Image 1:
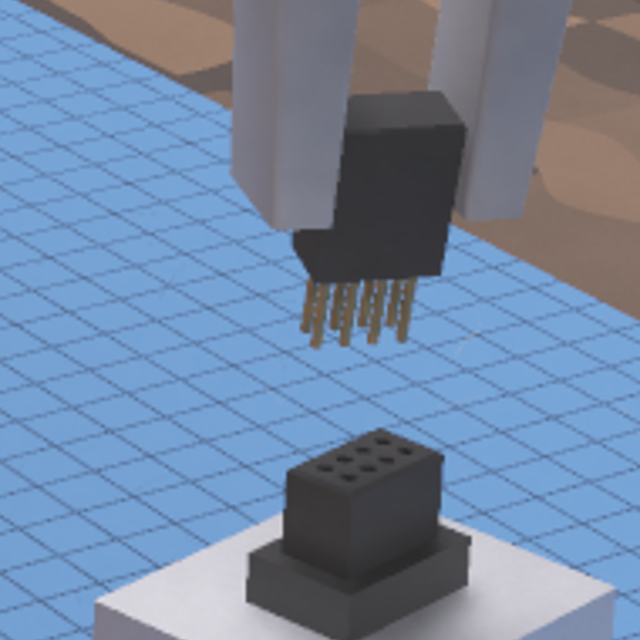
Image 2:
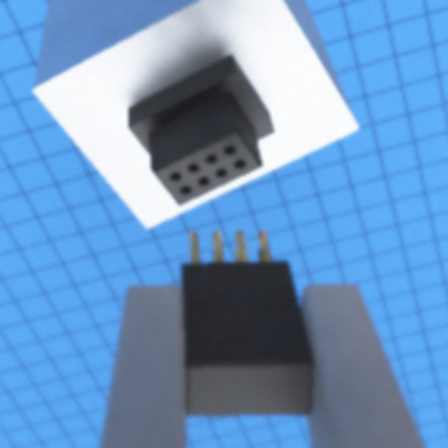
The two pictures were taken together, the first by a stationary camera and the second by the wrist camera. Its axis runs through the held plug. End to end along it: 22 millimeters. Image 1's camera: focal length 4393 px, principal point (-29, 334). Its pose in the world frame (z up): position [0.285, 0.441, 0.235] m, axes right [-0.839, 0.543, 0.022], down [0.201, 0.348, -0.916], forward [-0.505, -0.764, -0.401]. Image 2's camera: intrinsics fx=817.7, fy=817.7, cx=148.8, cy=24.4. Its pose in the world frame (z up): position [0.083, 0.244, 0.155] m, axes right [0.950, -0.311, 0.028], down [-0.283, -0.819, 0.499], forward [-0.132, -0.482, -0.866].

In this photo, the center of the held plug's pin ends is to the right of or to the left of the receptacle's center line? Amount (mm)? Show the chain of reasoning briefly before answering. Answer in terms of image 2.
Tip at (227, 243), receptacle at (207, 170)
Gap along the axis ≈ 11.0 mm
Pushed straight in, it lands at (217, 178)
Its miss has a component of 9.0 px to the right
Scale that way ≈ 8.1 px/mm
Offset = 9.0 / 8.1 = 1.1 mm
=> 1.1 mm right

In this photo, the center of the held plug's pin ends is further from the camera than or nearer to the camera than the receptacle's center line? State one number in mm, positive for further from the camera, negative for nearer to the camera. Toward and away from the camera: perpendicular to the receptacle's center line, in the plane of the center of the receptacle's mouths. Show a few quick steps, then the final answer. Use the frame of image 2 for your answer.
Image 2: tip at (227, 243), receptacle at (207, 170)
Image 1: tip at (353, 335), receptacle at (365, 458)
Let g be the gap along the axis, d the offset away from image 2's camera, and s the offset to the right in image 2
s ≈ 1.1 mm
In image 2 it looks 8.3 mm out along the axis: 0.65 g + 0.76 d - 0.01 s = 8.3
In image 1 it looks 10.3 mm out along the axis: 0.91 g + 0.37 d - 0.21 s = 10.3
Solving: g = 10.9 mm, d = 1.6 mm
=> 1.6

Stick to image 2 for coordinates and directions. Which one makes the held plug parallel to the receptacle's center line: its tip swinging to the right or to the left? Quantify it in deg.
0°

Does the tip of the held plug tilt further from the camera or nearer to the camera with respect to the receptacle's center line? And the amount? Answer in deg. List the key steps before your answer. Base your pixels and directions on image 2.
Tip at (227, 243)
20 mm back along its center line: (247, 376)
If it were straight, that would be at (252, 403)
The difference has a component of 24.4 px nearer to the camera
At about 7.08 px/mm, that's 24.4 / 7.08 = 3.4 mm
Its back end leans asin(3.4 / 20) = 10° that way, so its tip points further from the camera
=> 10° further

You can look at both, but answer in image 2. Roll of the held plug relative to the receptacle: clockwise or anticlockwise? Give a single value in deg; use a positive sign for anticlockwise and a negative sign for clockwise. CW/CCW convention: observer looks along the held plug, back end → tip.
-30

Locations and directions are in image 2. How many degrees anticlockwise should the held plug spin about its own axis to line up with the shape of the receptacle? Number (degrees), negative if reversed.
30

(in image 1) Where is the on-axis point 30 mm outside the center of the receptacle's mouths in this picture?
(387, 127)

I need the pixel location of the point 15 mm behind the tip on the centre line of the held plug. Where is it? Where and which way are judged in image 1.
(378, 181)

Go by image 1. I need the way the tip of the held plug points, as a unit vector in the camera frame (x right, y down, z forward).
[-0.09, 0.84, 0.54]

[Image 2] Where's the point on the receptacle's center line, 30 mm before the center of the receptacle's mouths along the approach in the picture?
(237, 385)

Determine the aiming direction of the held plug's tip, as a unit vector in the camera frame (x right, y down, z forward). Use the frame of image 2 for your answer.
[0.00, -0.34, 0.94]

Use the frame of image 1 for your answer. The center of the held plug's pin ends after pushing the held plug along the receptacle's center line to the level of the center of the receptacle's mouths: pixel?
(345, 453)

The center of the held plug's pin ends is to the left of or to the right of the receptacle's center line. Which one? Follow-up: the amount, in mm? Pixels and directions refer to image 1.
1.7 mm left

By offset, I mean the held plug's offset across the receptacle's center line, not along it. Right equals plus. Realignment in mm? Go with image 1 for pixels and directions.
1.7 mm
